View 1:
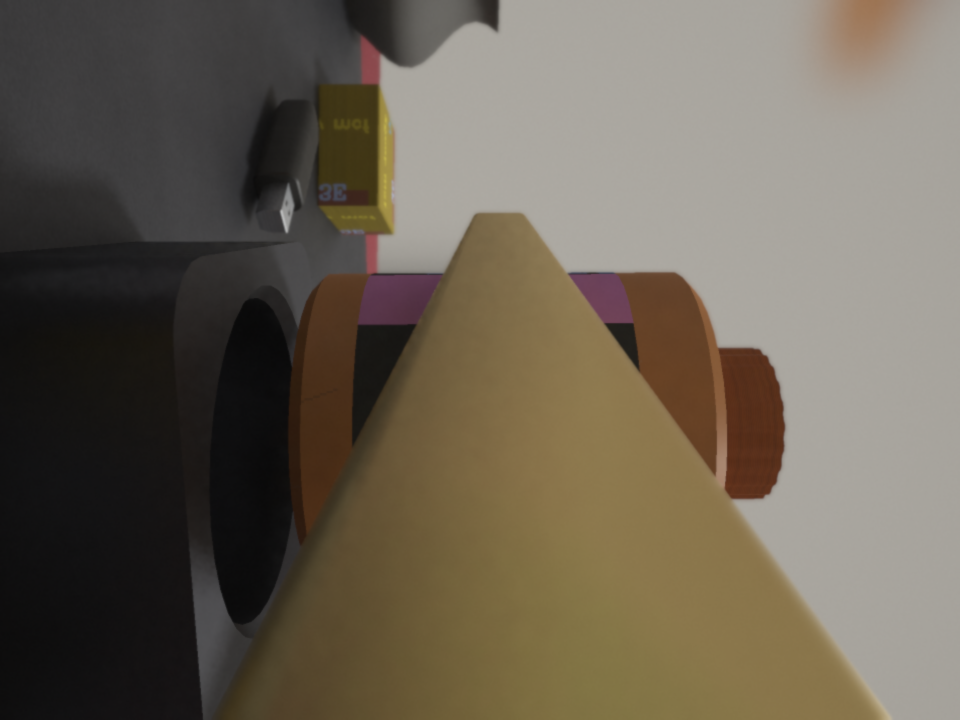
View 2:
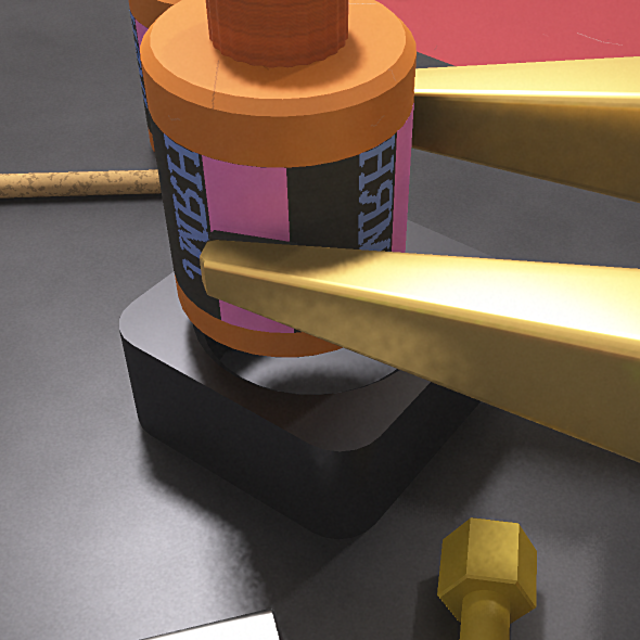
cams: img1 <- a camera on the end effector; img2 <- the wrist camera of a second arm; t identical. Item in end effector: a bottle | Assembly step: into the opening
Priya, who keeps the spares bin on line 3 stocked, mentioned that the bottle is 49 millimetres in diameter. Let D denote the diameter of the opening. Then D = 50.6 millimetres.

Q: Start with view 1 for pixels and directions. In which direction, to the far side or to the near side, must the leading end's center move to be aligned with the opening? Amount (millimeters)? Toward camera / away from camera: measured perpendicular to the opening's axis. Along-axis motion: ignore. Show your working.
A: View 1: leading end at (323, 425), opening at (271, 456)
View 2: leading end at (291, 286), opening at (313, 308)
Let g be the gap along the axis, d the offset away from view 1's camera, and s the offset downward in view 1
s ≈ -5.0 mm
In view 1 it looks 7.9 mm out along the axis: 0.96 g + 0.27 d + 0.01 s = 7.9
In view 2 it looks -4.8 mm across the axis (right is positive): -0.57 d + 0.82 s = -4.8
Solving: g = 7.9 mm, d = 1.2 mm
So: 1.2 mm to the near side
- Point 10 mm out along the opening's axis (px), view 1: (334, 456)
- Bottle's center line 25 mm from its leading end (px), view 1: (477, 424)
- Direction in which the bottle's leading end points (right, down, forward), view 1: [-1.00, 0.01, -0.01]
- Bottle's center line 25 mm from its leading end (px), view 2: (286, 190)
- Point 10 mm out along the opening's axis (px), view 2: (313, 273)
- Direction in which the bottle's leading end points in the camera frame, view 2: [-0.04, 0.69, 0.72]
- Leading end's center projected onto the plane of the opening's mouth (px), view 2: (292, 313)
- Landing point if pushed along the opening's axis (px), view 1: (274, 425)
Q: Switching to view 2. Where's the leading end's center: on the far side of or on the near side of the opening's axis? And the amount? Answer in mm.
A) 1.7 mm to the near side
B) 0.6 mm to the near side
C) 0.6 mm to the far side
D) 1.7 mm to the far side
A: A
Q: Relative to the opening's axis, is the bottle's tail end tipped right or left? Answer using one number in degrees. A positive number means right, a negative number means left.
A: 0
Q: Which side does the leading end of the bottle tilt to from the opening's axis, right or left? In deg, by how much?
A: 0 degrees
